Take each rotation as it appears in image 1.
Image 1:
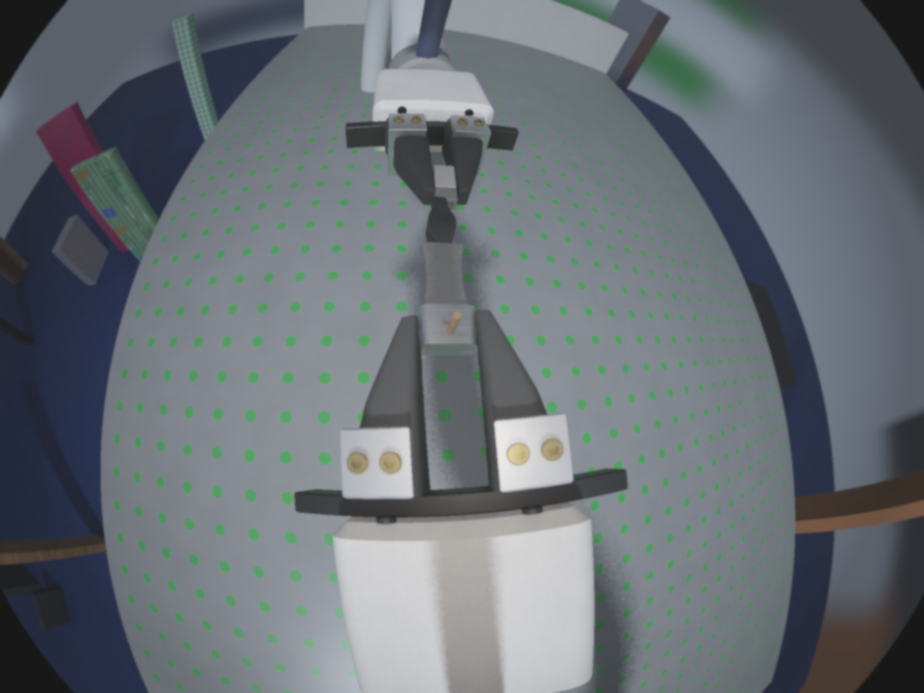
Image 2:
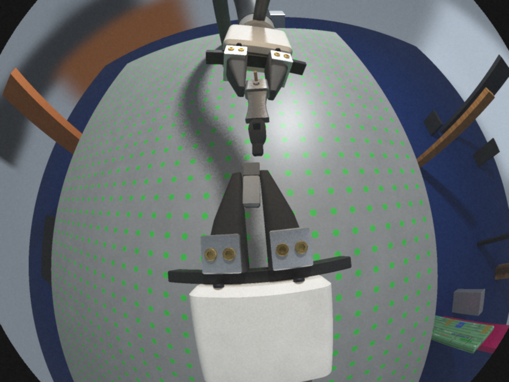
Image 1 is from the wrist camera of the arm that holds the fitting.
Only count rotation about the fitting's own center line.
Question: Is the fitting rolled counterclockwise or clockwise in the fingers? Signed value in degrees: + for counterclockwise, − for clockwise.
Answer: -13
